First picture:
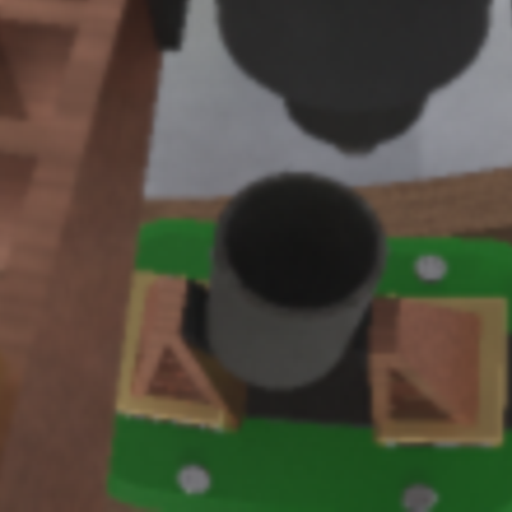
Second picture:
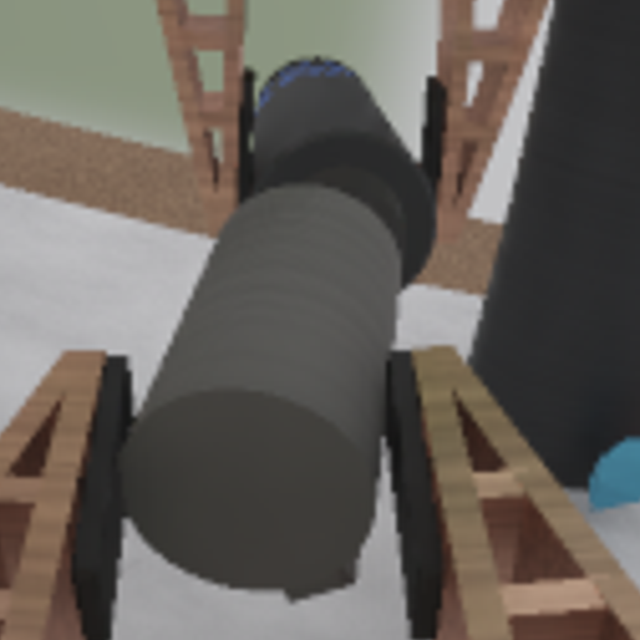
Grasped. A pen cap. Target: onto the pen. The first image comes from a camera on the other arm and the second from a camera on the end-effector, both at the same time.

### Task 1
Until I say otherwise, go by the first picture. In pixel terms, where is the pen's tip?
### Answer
x=355, y=140
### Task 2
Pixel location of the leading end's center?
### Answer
x=301, y=243
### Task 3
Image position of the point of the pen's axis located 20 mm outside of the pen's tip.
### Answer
x=357, y=255
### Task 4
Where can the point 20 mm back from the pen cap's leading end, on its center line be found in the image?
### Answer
x=284, y=302
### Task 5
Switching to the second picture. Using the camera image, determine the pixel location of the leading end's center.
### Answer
x=306, y=270
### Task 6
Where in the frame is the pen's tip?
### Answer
x=353, y=263
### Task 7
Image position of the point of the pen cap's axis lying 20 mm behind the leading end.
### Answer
x=271, y=399
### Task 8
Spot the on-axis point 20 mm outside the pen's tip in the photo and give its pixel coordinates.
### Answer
x=371, y=330
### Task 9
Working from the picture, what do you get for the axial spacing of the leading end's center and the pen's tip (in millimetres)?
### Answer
13
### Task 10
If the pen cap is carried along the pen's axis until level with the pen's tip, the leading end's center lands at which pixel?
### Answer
x=302, y=232
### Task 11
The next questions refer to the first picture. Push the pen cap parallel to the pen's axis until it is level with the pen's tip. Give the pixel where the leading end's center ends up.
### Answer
x=294, y=164
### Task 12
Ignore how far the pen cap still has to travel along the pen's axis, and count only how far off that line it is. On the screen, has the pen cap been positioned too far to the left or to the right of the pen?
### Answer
It has been positioned too far to the left.
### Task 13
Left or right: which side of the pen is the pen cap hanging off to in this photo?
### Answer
left
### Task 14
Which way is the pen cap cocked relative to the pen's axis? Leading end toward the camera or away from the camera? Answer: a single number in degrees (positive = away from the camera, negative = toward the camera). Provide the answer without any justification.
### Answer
-12
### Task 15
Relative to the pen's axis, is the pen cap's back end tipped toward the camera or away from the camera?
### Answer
Away
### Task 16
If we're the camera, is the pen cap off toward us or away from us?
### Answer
toward us
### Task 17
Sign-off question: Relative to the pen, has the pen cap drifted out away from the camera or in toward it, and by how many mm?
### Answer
In toward the camera, 3 mm
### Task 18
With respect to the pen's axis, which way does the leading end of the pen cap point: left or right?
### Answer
Right
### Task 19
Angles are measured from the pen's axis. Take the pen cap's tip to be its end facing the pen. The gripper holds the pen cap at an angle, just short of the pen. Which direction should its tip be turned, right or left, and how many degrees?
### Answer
Left, 7 degrees
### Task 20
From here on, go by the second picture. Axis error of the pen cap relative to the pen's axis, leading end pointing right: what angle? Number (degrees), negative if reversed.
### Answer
9
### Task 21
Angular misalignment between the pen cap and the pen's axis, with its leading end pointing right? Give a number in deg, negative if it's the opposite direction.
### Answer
9
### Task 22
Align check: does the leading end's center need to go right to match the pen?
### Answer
Yes
